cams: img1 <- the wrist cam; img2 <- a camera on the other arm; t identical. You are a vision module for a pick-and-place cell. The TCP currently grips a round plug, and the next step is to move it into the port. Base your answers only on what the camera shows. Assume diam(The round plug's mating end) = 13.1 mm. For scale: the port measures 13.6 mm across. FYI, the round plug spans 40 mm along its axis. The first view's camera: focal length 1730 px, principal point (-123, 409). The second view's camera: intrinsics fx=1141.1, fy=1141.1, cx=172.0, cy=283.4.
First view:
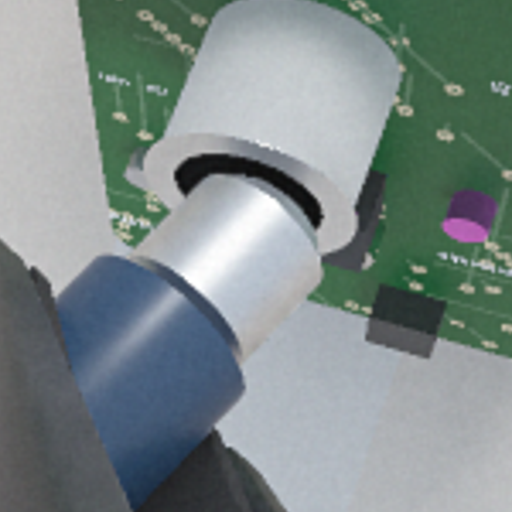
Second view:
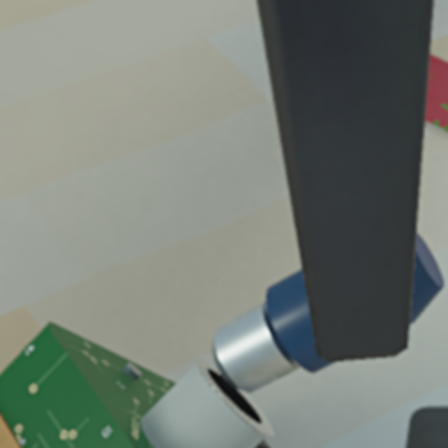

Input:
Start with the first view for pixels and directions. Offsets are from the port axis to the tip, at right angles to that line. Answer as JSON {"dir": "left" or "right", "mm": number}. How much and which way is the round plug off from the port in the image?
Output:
{"dir": "right", "mm": 2.8}

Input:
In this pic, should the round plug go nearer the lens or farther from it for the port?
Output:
Farther

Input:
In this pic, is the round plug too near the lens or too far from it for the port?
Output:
Too near

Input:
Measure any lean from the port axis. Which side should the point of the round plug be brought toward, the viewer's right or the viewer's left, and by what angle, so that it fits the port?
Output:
The viewer's left, 21°

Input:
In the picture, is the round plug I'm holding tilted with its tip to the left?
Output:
No
